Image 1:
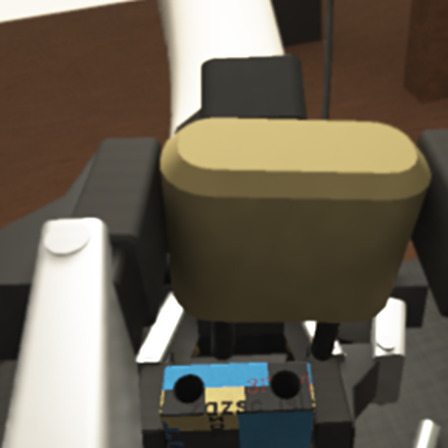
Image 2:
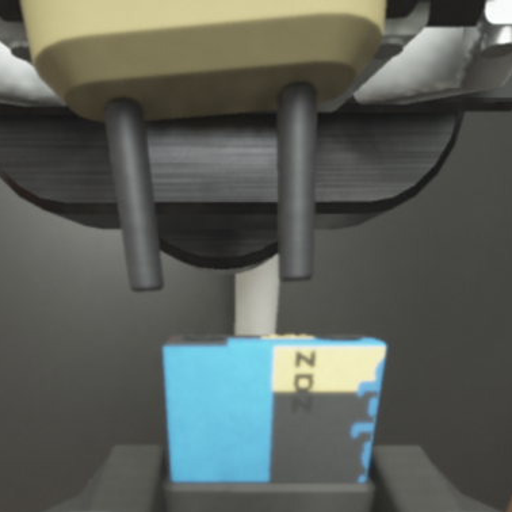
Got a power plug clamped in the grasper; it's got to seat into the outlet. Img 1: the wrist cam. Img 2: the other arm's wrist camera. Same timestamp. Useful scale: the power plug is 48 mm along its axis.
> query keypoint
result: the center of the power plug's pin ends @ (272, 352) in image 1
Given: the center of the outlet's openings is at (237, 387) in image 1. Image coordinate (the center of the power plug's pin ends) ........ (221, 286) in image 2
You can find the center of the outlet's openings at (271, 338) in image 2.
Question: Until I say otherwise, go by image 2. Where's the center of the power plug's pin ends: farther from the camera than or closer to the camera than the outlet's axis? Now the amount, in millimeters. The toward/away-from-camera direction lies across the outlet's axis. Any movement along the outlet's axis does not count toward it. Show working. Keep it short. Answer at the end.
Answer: Image 2: leading end at (221, 286), outlet at (271, 338)
Image 1: leading end at (272, 352), outlet at (237, 387)
Let g be the gap along the axis, d the offset away from image 2's camera, and s the offset to the right in image 2
s ≈ -6.9 mm
In image 2 it looks 6.3 mm out along the axis: 0.99 g + 0.11 d + 0.01 s = 6.3
In image 1 it looks 5.5 mm out along the axis: 0.48 g - 0.87 d + 0.09 s = 5.5
Solving: g = 6.8 mm, d = -3.3 mm
Answer: closer, 3.3 mm

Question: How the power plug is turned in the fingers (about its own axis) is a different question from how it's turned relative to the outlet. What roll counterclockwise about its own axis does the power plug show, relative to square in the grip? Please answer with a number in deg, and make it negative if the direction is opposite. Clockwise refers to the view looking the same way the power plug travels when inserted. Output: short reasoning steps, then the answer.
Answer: Across its leading end, its midline runs from (131, 292) to (312, 279)
Square in the fingers, that would run from (131, 292) to (312, 279)
So it's rolled about 0°
Answer: 0

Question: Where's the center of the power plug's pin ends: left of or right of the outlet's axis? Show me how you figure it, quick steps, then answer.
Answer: Leading end at (221, 286), outlet at (271, 338)
Gap along the axis ≈ 6.7 mm
Pushed straight in, it lands at (221, 341)
Its miss has a component of 49.9 px left
Scale that way ≈ 7.26 px/mm
Offset = 49.9 / 7.26 = 6.9 mm
Answer: left

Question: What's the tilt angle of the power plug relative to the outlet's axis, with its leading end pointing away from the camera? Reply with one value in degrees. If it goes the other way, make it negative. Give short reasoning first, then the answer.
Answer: If it were straight, the power plug would be seen about 90° from end-on
It's seen about 90° from end-on
Its tail end leans 90 - 90 = 0°
Answer: 0

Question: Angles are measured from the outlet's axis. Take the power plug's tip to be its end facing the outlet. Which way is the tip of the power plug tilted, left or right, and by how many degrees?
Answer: Right, 4 degrees

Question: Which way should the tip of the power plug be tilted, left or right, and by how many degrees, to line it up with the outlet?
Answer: Left, 4 degrees

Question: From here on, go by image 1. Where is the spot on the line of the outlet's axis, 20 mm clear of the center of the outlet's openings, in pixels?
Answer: (232, 325)

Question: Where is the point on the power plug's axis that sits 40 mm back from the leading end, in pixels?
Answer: (291, 191)

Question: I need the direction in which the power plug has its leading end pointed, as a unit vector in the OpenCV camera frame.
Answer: [-0.04, 0.78, 0.62]

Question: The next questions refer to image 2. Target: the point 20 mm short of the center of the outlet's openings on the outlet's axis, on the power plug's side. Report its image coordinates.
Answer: (278, 164)

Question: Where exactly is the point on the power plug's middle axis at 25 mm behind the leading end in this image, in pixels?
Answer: (204, 16)

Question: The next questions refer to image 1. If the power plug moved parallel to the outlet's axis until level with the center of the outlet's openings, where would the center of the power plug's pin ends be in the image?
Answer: (271, 371)
